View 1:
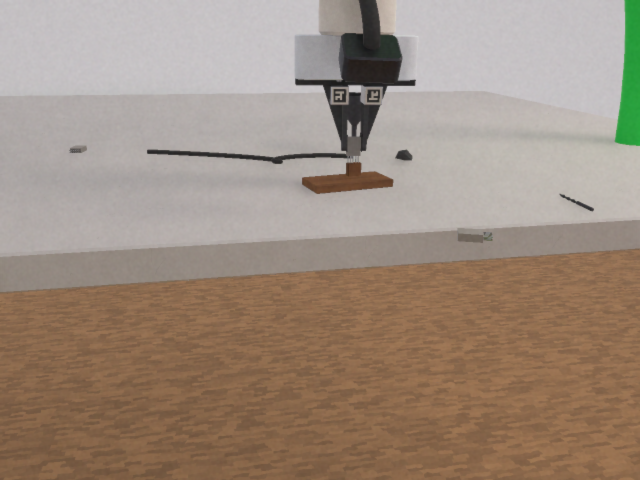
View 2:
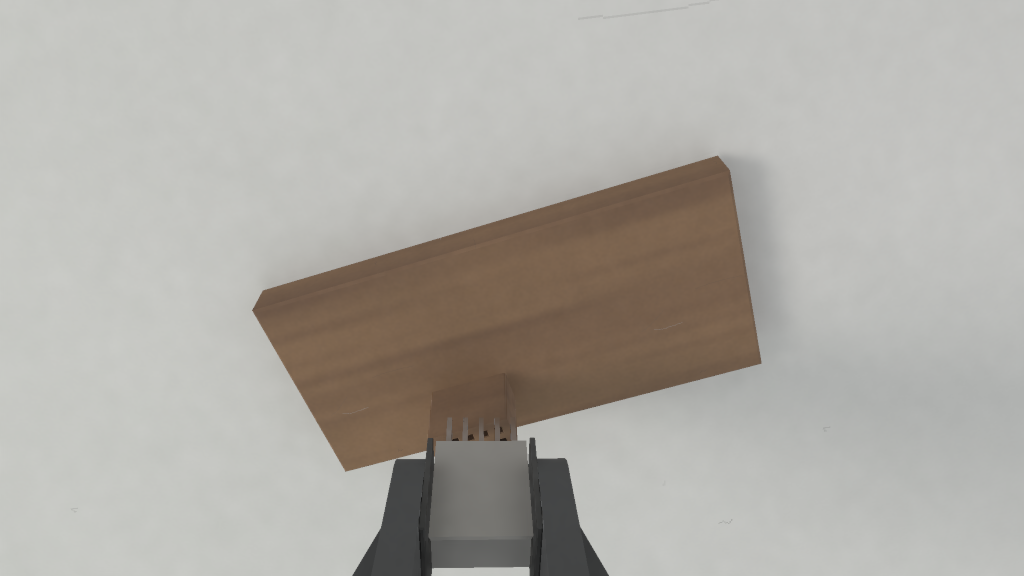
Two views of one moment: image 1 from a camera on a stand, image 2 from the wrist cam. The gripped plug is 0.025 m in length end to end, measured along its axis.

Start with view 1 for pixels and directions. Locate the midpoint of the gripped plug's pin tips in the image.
(353, 162)
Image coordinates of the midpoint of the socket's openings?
(353, 162)
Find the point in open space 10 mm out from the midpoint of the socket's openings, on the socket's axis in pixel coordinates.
(354, 153)
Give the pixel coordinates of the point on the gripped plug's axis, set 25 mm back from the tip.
(353, 137)
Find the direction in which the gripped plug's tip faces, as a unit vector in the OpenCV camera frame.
[-0.01, 0.95, 0.31]
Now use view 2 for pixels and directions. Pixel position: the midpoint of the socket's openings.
(472, 443)
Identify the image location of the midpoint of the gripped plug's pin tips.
(481, 425)
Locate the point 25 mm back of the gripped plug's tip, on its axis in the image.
(481, 551)
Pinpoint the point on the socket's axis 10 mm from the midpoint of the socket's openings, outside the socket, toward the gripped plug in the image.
(471, 487)
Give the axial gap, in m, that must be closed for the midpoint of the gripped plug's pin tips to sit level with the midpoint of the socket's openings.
0.002 m
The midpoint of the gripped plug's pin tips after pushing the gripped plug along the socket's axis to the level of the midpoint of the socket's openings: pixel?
(481, 418)
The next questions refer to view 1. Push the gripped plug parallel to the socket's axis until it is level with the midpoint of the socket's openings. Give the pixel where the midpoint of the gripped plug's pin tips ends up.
(353, 164)
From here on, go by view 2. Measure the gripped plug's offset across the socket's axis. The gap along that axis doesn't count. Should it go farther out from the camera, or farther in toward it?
Farther out from the camera, 5 mm.
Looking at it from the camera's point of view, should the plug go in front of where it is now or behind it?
behind
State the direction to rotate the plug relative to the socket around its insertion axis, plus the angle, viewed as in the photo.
counterclockwise, 19°
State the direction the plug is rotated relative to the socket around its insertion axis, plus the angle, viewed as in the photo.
clockwise, 19°
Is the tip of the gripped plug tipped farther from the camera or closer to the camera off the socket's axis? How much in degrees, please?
closer, 1°
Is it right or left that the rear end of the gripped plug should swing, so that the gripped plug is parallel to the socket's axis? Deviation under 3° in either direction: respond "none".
none
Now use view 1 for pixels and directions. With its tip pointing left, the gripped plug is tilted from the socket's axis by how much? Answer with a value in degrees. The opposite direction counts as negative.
0
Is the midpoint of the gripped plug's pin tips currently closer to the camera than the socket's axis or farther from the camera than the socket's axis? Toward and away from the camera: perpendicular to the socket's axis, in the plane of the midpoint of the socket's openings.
closer
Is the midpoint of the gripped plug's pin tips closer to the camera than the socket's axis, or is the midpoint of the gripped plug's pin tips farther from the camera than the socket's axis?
closer
